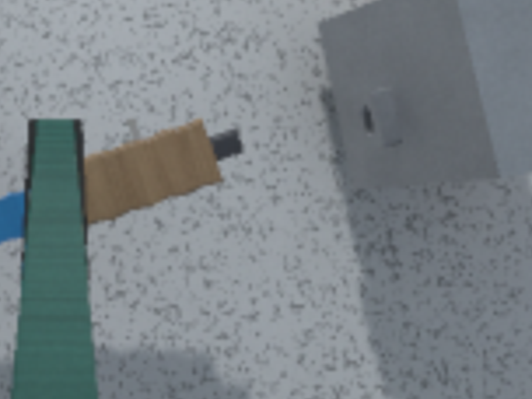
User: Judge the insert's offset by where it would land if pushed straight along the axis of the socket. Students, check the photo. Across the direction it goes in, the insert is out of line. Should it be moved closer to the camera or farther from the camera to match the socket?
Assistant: Farther

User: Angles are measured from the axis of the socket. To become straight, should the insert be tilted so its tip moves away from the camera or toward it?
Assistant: It should be tilted so its tip moves away from the camera.

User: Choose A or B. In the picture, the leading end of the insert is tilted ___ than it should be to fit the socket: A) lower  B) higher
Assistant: B
